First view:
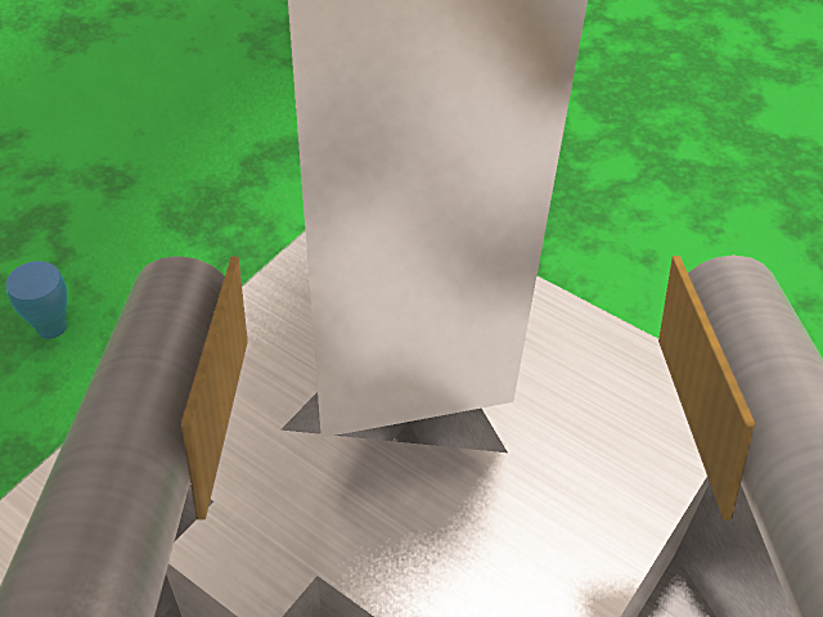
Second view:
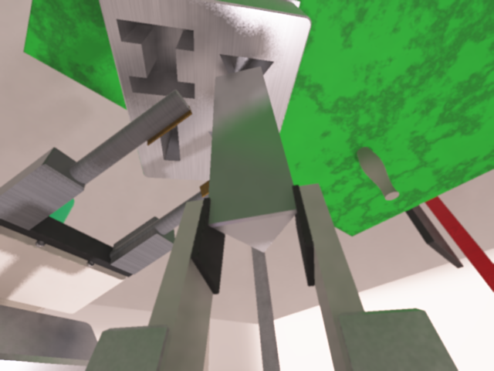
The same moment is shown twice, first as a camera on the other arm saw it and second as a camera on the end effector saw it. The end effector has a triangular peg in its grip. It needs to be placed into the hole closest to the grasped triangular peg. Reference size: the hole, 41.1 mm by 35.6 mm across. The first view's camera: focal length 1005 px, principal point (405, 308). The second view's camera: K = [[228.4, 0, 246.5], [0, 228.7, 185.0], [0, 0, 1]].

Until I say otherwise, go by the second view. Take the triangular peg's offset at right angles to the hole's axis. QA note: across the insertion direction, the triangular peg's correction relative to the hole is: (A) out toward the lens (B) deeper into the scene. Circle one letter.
A

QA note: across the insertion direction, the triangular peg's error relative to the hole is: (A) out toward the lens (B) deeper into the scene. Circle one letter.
B

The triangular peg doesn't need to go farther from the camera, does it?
No, it doesn't.

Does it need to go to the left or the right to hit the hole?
right

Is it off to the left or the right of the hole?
left

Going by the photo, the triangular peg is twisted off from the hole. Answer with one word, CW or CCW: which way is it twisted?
CCW

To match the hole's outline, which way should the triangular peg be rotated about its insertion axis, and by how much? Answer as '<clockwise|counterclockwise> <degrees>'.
clockwise 19.5
